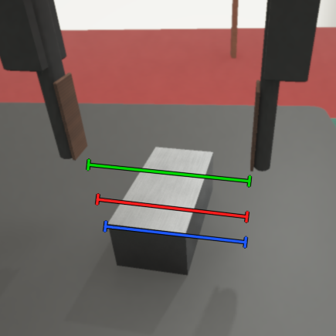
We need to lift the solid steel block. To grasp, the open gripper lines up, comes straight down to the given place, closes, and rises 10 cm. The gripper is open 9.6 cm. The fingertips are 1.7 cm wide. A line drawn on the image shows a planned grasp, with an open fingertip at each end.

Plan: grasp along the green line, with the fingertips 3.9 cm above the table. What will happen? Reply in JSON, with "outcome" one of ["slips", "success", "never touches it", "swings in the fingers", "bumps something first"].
{"outcome": "never touches it"}
